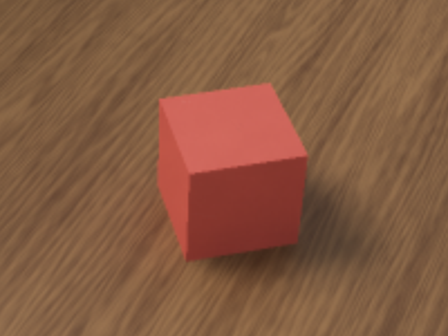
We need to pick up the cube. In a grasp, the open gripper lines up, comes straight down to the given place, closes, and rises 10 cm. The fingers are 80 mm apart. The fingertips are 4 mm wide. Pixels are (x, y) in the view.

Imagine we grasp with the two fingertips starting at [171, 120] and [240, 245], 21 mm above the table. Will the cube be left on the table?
No.
